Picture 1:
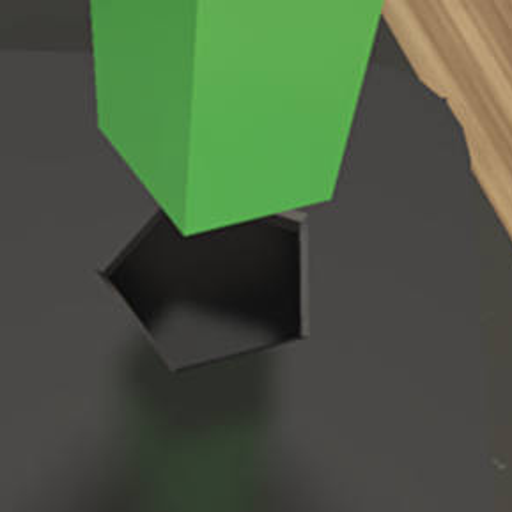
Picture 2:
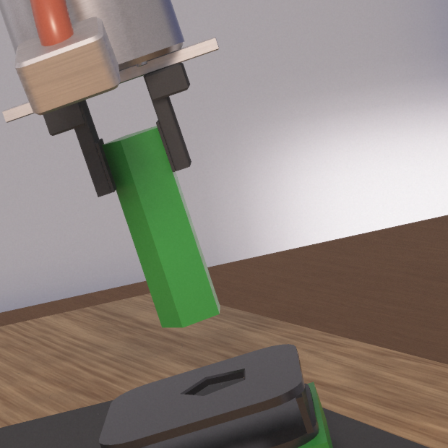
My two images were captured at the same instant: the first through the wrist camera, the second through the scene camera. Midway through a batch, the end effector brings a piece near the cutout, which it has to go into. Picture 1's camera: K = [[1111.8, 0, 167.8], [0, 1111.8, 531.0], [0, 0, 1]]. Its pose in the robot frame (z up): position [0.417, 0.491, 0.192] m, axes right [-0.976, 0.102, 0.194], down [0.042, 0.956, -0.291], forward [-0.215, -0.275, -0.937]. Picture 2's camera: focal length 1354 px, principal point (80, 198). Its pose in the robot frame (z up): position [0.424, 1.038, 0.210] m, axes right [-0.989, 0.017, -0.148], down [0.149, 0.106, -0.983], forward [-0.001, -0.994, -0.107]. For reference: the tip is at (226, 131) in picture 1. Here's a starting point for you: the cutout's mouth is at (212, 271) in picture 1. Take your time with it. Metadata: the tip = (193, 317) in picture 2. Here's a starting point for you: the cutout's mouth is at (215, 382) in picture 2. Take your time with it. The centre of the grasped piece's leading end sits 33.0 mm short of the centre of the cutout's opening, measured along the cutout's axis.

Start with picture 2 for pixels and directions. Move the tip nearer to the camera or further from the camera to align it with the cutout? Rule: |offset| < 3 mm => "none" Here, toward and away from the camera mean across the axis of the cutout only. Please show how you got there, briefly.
Picture 2: tip at (193, 317), cutout at (215, 382)
Picture 1: tip at (226, 131), cutout at (212, 271)
Let g be the gap along the axis, d the offset away from picture 2's camera, and s the offset to the right in picture 2
s ≈ 0.1 mm
In picture 2 it looks 32.1 mm out along the axis: 0.97 g + 0.24 d = 32.1
In picture 1 it looks 17.1 mm out along the axis: 0.51 g + 0.85 d + 0.14 s = 17.1
Solving: g = 33.0 mm, d = 0.3 mm
=> none

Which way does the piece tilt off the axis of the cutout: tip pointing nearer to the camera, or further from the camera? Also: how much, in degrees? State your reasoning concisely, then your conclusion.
If it were straight, the piece would be seen about 79° from end-on
It's seen about 79° from end-on
Its tail end leans 79 - 79 = 0°
=> 0 degrees
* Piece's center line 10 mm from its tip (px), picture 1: (232, 75)
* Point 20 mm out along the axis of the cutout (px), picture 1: (220, 194)
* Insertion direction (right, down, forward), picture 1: [-0.01, 0.30, 0.95]
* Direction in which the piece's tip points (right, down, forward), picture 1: [-0.02, 0.30, 0.95]
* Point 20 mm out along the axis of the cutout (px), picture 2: (202, 343)
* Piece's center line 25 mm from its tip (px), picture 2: (177, 268)
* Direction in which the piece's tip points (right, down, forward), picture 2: [0.32, 0.94, 0.08]
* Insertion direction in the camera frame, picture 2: [0.32, 0.94, 0.08]
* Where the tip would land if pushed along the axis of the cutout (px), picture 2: (215, 382)
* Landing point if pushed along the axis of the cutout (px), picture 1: (213, 270)
